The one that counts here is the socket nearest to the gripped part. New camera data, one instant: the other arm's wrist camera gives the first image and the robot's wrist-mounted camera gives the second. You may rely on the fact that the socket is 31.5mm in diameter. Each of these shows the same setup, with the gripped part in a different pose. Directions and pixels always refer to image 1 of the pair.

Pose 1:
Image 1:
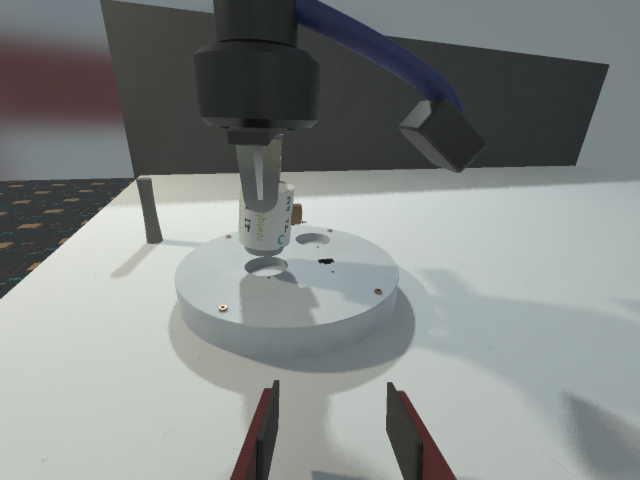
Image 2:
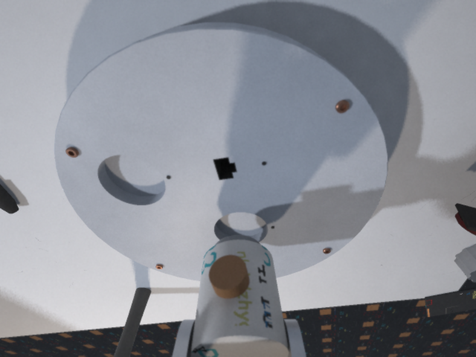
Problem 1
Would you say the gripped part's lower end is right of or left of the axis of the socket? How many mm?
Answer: Left, 1.2 mm

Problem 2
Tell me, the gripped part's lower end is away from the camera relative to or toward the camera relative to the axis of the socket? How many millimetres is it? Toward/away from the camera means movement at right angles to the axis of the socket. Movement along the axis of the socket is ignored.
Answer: Away, 1.8 mm

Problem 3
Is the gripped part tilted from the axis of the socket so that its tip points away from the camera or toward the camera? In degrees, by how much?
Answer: Away, 2°
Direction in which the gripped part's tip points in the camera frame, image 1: [-0.12, 0.91, 0.39]

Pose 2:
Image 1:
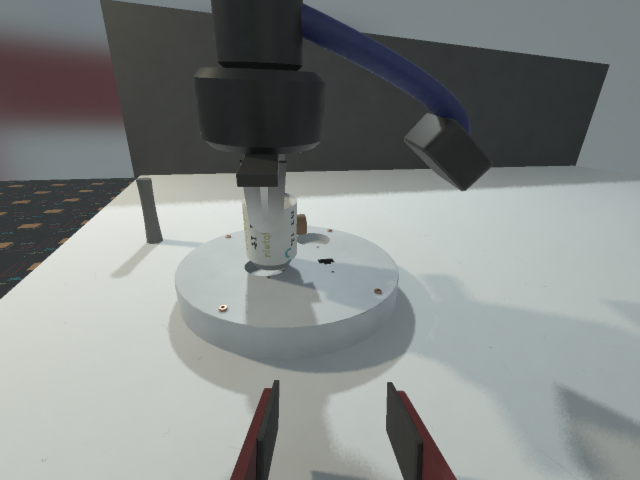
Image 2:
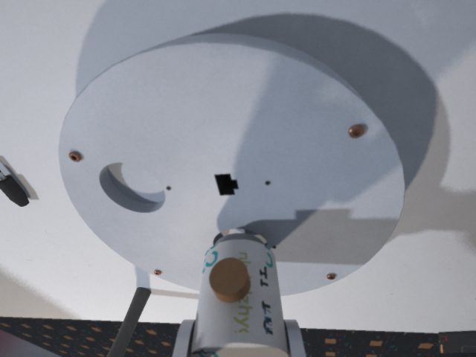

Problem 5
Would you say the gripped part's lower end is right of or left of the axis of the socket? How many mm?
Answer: Right, 4.4 mm

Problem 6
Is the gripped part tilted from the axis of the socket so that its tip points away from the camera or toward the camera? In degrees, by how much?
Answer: Away, 6°
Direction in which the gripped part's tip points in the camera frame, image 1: [-0.04, 0.88, 0.47]

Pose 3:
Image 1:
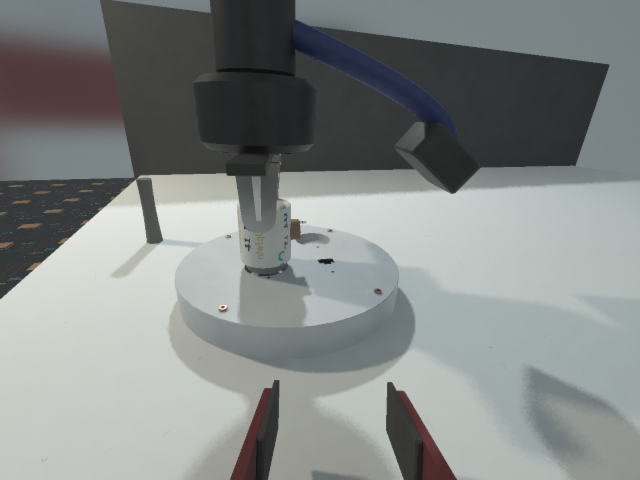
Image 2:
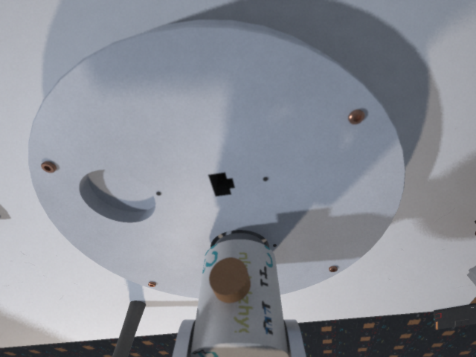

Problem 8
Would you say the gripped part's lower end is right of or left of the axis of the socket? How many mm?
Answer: 0.0 mm

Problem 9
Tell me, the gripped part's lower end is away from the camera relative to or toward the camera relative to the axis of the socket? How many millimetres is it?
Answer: 0.0 mm

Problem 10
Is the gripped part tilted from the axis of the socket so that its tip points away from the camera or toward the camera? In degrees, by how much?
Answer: 0°
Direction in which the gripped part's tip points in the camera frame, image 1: [-0.03, 0.93, 0.37]
